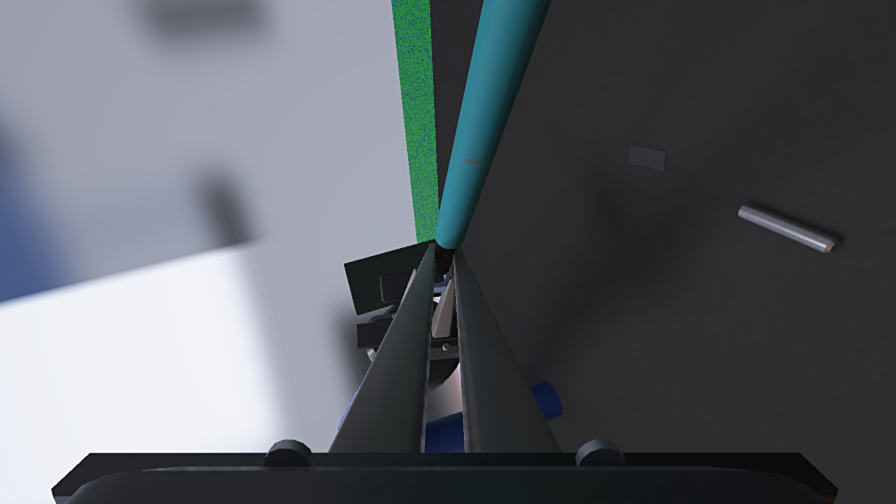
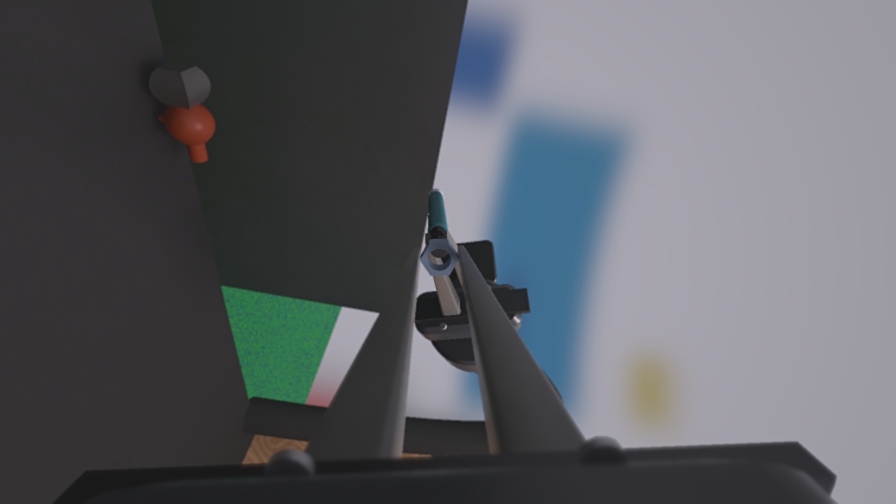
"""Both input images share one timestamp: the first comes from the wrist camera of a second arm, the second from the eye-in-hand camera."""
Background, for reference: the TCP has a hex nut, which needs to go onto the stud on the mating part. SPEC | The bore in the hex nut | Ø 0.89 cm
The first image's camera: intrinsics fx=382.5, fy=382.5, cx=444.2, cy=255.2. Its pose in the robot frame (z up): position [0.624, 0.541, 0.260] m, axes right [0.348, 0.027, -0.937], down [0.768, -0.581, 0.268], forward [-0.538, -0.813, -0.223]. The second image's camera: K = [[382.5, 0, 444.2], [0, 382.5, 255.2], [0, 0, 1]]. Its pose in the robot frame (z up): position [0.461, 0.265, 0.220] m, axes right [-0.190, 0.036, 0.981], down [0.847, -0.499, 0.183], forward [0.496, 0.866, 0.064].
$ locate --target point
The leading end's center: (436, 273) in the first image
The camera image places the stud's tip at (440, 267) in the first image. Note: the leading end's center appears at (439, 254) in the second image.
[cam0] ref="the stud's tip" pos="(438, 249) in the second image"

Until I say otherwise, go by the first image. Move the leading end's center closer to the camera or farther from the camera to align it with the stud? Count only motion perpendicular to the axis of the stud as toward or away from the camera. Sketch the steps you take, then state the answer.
Leading end at (436, 273), stud at (440, 267)
Gap along the axis ≈ 13.5 mm
Pushed straight on, it lands at (439, 261)
Its miss has a component of 5.4 px farther from the camera
Scale that way ≈ 2.19 px/mm
Offset = 5.4 / 2.19 = 2.5 mm
So: closer
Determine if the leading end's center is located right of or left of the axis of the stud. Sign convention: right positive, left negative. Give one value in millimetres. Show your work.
Leading end at (436, 273), stud at (440, 267)
Gap along the axis ≈ 13.5 mm
Pushed straight on, it lands at (439, 261)
Its miss has a component of 2.2 px left
Scale that way ≈ 2.41 px/mm
Offset = 2.2 / 2.41 = 0.9 mm
So: -0.9
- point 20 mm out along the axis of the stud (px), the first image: (435, 284)
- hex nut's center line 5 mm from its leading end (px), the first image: (435, 278)
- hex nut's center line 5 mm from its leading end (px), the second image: (439, 258)
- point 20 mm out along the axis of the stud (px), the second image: (439, 266)
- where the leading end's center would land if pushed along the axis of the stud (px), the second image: (438, 244)
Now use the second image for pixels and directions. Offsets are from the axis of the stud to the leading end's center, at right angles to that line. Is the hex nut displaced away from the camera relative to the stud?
No
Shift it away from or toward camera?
Away
